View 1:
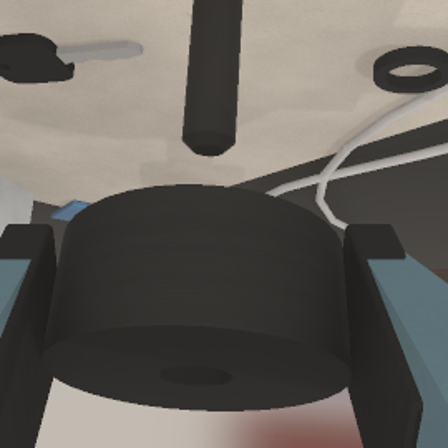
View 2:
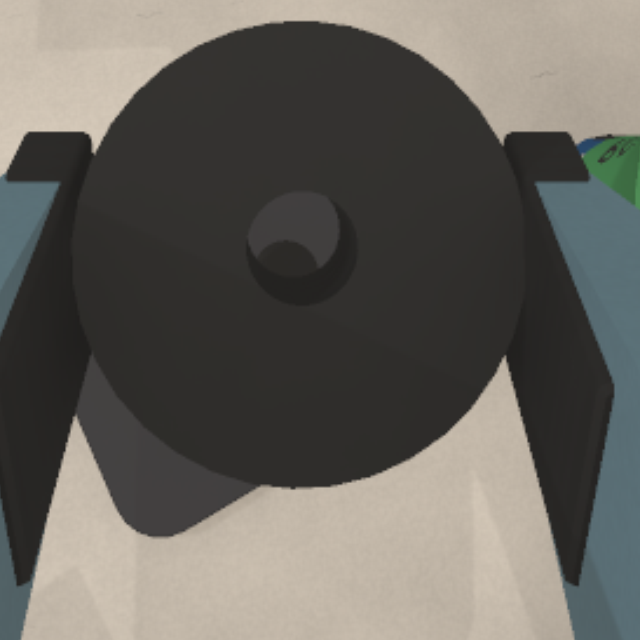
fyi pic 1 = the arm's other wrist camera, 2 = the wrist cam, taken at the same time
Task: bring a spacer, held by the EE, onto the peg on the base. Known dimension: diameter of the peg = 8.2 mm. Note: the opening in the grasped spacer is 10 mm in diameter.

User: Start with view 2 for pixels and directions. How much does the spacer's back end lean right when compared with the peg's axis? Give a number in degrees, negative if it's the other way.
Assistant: -0.9
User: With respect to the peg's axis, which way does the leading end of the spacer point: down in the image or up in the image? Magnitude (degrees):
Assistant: 12.9 degrees up
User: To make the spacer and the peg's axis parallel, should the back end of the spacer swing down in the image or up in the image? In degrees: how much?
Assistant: 12.9 degrees up
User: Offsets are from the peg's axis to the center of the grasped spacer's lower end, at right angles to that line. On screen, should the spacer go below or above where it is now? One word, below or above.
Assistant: below
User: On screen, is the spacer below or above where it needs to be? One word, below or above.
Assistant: above
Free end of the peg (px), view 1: (208, 150)
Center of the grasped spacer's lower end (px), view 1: (202, 253)
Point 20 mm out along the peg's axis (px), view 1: (199, 284)
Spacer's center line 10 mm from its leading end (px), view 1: (198, 318)
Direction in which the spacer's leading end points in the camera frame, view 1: [0.05, -0.84, 0.55]
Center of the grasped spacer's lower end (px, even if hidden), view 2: (293, 229)
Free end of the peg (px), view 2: (286, 273)
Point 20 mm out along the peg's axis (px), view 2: (297, 254)
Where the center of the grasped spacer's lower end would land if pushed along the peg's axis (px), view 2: (285, 246)
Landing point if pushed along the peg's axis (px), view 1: (208, 158)
